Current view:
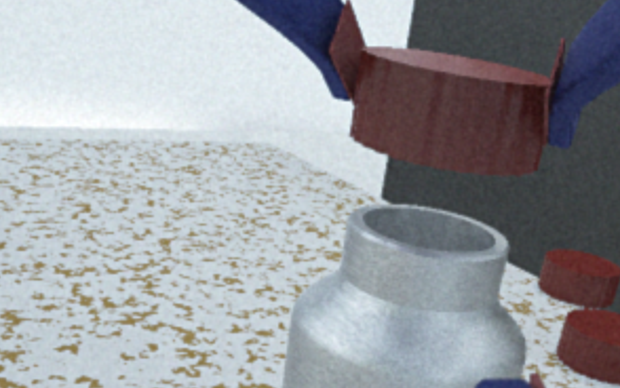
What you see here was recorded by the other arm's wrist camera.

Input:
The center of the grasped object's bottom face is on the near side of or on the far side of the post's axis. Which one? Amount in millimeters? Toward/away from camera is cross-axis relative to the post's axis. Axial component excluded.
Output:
Hard to tell from this view: probably between 7 mm to the near side and 3 mm to the far side. A closer look or another angle would help.
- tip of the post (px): (429, 228)
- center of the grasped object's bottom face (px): (443, 149)
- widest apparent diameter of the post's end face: 158 px
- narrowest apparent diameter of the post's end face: 44 px
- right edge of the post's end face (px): (507, 243)
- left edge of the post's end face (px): (351, 213)
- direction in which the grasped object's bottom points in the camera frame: [-0.16, 0.90, 0.41]
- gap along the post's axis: 25 mm
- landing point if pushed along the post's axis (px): (428, 228)
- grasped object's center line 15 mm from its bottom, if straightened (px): (453, 99)
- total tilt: 0°
